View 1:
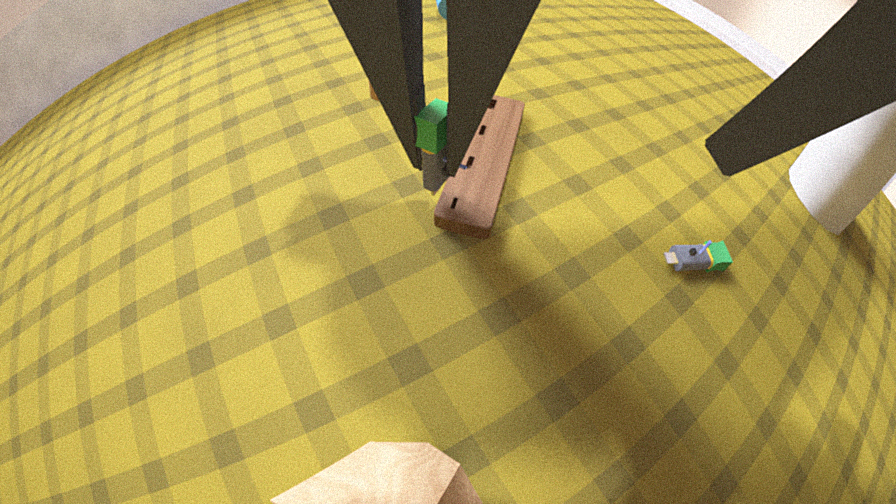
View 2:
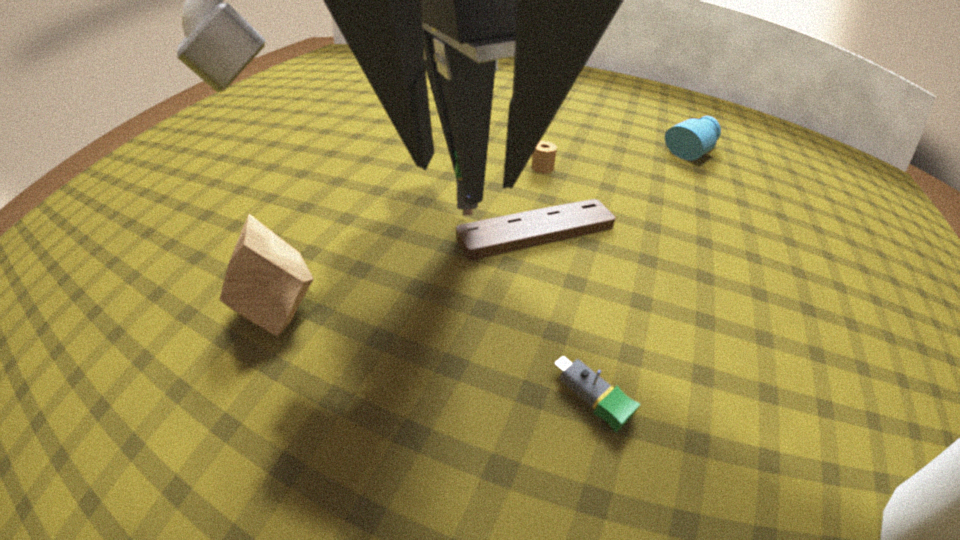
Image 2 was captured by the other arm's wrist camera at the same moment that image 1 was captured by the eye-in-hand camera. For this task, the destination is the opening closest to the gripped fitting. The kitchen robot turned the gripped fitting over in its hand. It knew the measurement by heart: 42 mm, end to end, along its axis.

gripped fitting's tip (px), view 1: (436, 191)
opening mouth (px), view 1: (454, 202)
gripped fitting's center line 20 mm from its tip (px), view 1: (436, 156)
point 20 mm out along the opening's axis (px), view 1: (456, 170)
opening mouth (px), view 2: (472, 229)
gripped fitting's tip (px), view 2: (467, 214)
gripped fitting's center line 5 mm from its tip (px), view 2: (467, 208)
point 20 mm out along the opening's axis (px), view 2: (472, 201)
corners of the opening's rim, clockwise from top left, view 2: (466, 229), (477, 226), (478, 228), (468, 231)
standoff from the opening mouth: 5 mm
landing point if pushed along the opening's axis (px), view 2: (467, 221)
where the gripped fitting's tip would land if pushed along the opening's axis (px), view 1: (435, 199)
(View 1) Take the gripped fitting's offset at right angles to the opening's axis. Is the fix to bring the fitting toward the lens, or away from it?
Toward the lens, 2 mm.
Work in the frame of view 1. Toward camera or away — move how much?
2 mm toward the camera.
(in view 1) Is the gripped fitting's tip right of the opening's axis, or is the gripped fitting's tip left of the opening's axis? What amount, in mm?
8 mm left
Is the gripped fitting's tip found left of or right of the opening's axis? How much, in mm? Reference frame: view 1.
8 mm left
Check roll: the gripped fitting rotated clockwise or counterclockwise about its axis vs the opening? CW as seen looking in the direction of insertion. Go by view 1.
clockwise
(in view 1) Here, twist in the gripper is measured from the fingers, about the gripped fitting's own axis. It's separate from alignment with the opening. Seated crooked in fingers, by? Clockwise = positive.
+15°
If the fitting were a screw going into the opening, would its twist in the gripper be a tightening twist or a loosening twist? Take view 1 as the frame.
It would be a tightening twist of 15 degrees.
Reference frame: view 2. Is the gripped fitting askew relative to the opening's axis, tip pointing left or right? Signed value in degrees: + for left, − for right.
-1
